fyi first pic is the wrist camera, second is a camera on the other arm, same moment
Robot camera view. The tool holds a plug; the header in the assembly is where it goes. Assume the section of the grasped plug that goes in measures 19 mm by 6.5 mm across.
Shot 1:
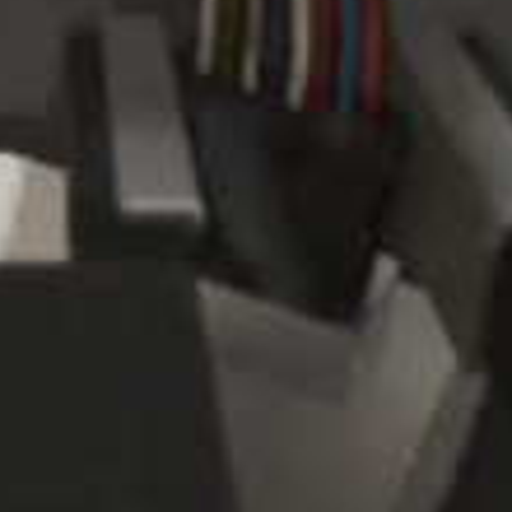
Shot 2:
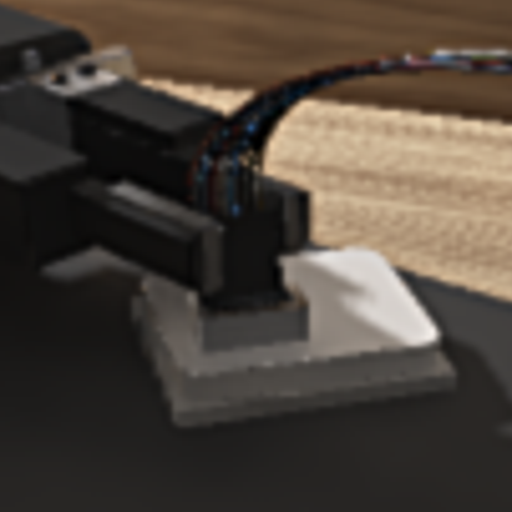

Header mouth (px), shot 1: [250, 253]
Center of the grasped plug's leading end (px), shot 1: [258, 258]
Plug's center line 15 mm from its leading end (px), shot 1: [282, 124]
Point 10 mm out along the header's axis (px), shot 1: [258, 159]
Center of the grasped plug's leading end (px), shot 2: [240, 292]
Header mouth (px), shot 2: [249, 300]
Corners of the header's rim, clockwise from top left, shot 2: [200, 298], [289, 288], [297, 302], [207, 313]
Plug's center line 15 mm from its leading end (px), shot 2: [229, 225]
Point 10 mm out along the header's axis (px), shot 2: [247, 257]
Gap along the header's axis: 1.3 mm
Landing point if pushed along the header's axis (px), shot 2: [240, 297]
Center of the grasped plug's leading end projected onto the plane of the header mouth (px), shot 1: [257, 270]
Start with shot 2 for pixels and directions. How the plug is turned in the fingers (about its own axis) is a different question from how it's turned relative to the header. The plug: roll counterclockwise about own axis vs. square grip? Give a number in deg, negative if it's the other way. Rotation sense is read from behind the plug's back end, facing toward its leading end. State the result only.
-32
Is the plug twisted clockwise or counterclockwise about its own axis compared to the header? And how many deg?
Clockwise, 1°
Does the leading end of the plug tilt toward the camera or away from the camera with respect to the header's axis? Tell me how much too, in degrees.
Toward, 4°
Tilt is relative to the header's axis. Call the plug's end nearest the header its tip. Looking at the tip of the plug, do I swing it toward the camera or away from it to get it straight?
Away
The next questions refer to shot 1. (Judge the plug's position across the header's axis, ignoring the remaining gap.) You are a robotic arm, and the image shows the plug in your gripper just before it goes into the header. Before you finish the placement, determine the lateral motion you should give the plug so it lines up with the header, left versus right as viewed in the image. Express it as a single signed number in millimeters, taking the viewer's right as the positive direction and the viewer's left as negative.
-0.8 mm
